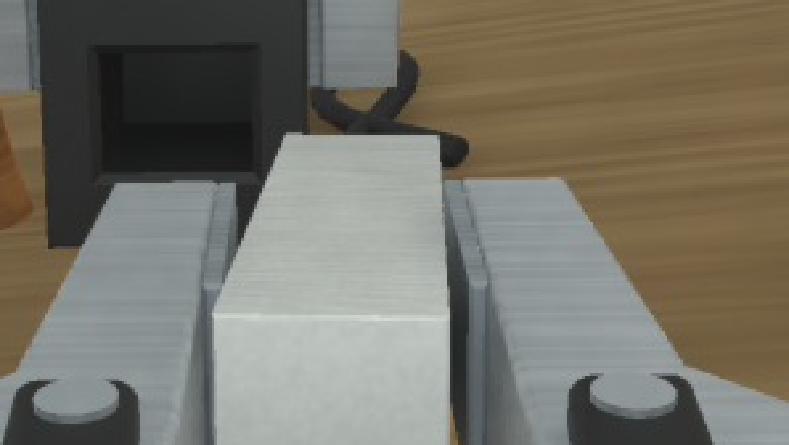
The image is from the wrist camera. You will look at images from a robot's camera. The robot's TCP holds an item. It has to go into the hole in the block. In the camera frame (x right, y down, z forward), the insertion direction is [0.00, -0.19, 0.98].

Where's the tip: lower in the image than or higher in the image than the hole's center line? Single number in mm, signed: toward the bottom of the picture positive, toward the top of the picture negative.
4.7
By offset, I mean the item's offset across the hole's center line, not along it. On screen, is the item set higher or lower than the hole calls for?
lower
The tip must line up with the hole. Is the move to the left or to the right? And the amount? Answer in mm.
left, 20.1 mm
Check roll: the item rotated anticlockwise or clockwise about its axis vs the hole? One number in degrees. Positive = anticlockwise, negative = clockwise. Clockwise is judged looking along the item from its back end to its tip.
0
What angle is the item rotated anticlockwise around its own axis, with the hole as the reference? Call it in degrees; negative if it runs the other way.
0
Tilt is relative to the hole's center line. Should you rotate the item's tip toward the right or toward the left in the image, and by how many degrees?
Toward the left, 4°
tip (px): (362, 193)
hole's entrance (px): (175, 115)
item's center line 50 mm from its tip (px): (338, 353)
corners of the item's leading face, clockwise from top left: (285, 133), (438, 134), (438, 253), (287, 252)
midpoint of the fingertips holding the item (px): (339, 270)
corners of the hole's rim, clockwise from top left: (97, 55), (250, 53), (252, 174), (101, 175)
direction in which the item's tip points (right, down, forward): [0.07, -0.13, 0.99]
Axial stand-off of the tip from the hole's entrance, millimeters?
Unclear from nearly end-on: roughly 6 to 25 mm. A side view would help.
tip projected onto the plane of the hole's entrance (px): (358, 156)
